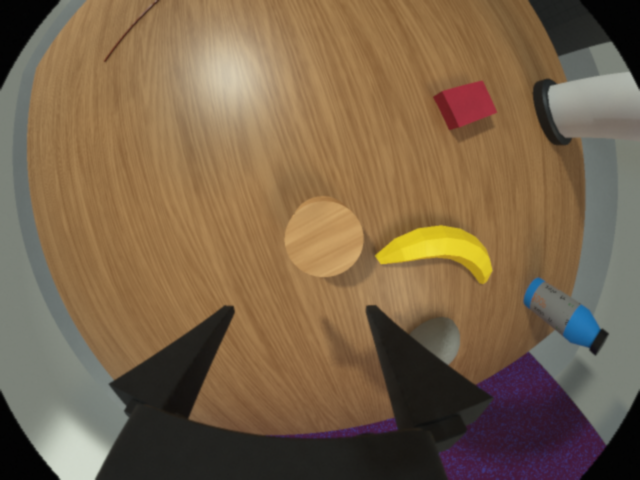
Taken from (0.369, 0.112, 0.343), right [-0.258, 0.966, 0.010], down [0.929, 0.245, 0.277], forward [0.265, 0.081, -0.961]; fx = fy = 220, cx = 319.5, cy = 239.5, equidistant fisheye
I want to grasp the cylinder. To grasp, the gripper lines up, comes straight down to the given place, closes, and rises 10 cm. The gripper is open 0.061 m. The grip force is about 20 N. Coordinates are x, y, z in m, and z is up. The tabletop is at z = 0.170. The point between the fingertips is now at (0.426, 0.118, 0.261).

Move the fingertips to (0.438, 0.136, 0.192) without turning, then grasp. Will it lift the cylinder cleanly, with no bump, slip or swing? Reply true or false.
false
